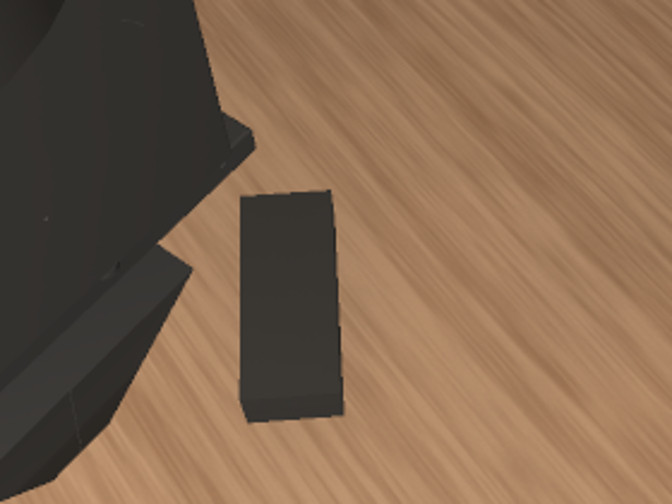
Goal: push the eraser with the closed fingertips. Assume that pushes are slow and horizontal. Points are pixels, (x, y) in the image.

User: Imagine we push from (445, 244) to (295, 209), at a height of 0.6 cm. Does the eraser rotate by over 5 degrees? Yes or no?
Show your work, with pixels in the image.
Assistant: In the image, it goes mostly left.
The center of mass is at (290, 302).
The push's line passes above the center of mass.
Pushing left, above the center of mass, turns it counterclockwise.
Answer: Yes
